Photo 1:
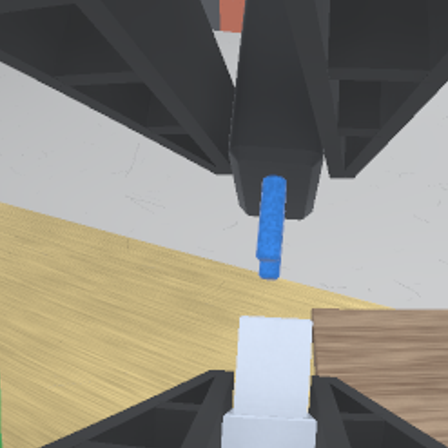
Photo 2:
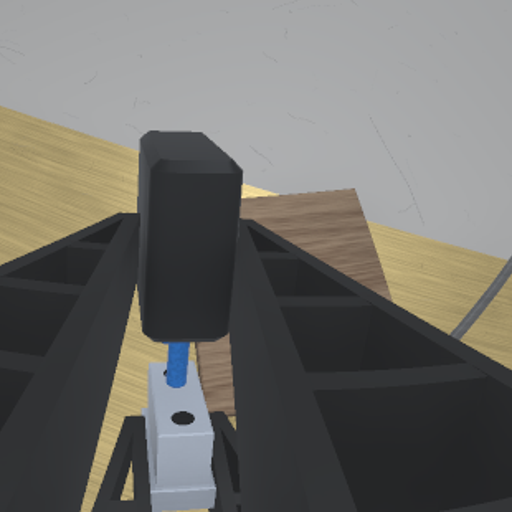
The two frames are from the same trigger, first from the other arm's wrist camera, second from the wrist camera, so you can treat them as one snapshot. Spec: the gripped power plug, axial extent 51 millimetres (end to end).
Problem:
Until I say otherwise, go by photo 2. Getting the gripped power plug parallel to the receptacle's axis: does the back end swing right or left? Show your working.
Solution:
Tip at (171, 361)
50 mm back along its center line: (184, 146)
If it were straight, that would be at (176, 146)
The difference has a component of 7.7 px right
At about 4.94 px/mm, that's 7.7 / 4.94 = 1.6 mm
Its back end leans asin(1.6 / 50) = 2° that way, so its tip points left
Answer: Left
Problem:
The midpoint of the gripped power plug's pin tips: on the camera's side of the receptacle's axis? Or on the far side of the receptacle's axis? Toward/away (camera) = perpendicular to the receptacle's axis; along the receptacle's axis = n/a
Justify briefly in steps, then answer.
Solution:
Photo 2: tip at (171, 361), receptacle at (178, 394)
Photo 1: tip at (268, 270), receptacle at (275, 325)
Let g be the gap along the axis, d the offset away from photo 2's camera, and s the offset to the right in photo 2
s ≈ -1.9 mm
In photo 2 it looks 7.8 mm out along the axis: 0.81 g + 0.58 d = 7.8
In photo 1 it looks 10.4 mm out along the axis: 1.0 g - 0.08 d + 0.01 s = 10.4
Solving: g = 10.3 mm, d = -1.0 mm
Answer: Camera's side
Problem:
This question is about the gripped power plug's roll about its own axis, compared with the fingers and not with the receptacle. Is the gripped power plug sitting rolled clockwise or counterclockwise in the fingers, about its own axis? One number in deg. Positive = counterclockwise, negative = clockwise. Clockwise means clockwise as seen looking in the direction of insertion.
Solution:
8
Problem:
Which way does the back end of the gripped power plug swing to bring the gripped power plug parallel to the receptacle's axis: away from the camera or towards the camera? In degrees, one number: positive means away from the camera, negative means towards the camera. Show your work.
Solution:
If it were straight, the gripped power plug would be seen about 58° from end-on
It's seen about 58° from end-on
Its back end leans 58 - 58 = 0°
Answer: 0
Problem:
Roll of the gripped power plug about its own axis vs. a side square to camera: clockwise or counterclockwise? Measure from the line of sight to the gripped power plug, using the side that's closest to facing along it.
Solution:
Counterclockwise
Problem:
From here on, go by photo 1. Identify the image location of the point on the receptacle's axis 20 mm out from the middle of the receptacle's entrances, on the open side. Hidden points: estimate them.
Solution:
(281, 222)
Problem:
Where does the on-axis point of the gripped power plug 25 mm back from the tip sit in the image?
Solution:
(278, 148)
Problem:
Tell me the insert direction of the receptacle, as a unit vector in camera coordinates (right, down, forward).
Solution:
[-0.07, 0.98, -0.21]
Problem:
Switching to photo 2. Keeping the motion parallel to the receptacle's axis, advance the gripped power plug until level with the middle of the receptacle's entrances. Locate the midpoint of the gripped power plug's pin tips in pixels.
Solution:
(170, 396)
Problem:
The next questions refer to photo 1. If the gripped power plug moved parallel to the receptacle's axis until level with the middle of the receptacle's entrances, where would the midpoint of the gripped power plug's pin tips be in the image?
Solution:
(265, 324)
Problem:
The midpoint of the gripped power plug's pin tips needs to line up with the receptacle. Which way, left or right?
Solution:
Right
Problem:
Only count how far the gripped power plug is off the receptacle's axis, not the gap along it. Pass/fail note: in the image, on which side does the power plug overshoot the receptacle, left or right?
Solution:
Left
